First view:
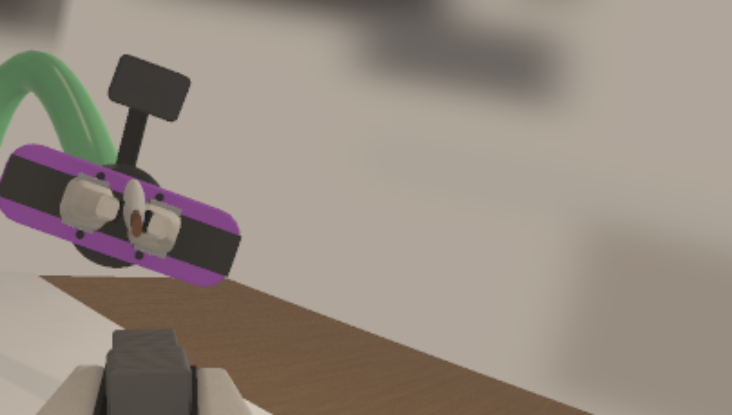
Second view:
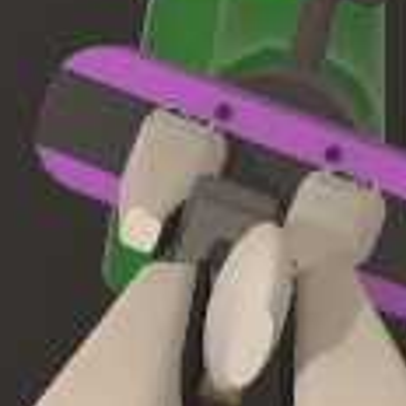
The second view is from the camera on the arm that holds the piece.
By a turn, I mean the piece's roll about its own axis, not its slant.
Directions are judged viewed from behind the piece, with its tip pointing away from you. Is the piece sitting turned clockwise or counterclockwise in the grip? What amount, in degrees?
20° clockwise
